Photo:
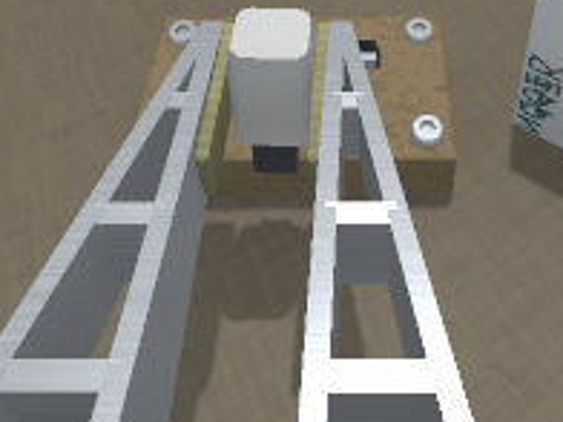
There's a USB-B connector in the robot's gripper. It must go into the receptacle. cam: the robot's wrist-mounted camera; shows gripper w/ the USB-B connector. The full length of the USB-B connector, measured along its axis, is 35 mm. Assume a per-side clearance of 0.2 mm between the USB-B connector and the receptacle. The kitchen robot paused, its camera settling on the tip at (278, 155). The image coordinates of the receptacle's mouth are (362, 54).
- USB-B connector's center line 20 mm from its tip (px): (274, 91)
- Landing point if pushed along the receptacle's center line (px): (281, 176)
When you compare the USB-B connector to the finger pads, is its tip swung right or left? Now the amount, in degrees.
3 deg left
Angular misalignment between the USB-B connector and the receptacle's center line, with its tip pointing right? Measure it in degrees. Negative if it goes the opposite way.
-3
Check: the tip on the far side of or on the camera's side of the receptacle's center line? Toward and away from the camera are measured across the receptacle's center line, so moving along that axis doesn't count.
Camera's side
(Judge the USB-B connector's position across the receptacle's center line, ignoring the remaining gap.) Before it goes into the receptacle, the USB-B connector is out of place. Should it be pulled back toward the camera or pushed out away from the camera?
Pushed out
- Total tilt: 3 deg
